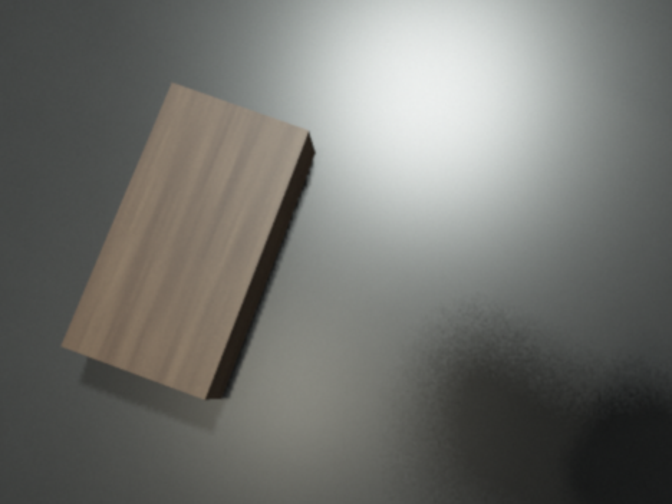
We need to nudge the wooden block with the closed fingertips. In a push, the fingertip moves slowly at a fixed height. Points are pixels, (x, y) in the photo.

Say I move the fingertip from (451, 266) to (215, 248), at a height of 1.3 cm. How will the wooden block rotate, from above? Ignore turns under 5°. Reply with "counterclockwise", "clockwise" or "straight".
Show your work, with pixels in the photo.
In the photo, it goes mostly left.
The center of mass is at (197, 242).
The push's line passes through the center of mass.
Pushing left, through the center of mass, slides it with almost no turn.
Answer: straight
